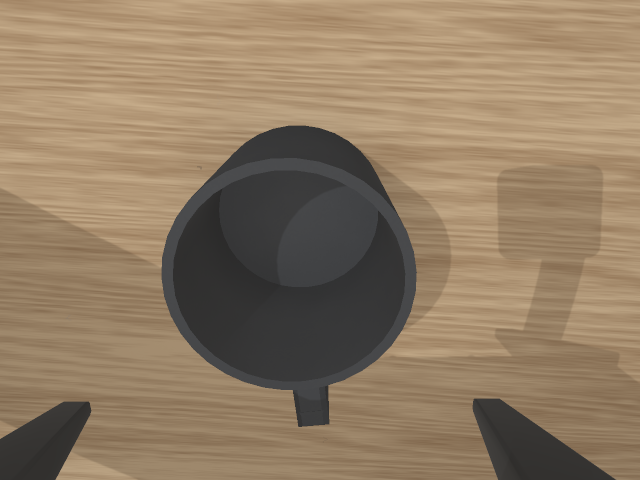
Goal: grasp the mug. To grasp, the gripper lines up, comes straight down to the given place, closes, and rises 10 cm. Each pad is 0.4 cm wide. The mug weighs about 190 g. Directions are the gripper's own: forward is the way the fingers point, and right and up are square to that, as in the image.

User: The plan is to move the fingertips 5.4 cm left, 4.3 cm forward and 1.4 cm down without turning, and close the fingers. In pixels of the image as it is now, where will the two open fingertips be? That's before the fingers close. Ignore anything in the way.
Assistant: (6, 359) and (292, 357)

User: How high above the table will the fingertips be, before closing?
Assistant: 5.6 cm

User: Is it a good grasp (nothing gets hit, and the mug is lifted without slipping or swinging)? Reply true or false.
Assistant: false

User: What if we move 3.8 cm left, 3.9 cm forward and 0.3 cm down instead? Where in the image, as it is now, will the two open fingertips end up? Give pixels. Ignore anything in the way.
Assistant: (35, 343) and (334, 340)

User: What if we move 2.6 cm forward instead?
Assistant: (125, 354) and (449, 351)
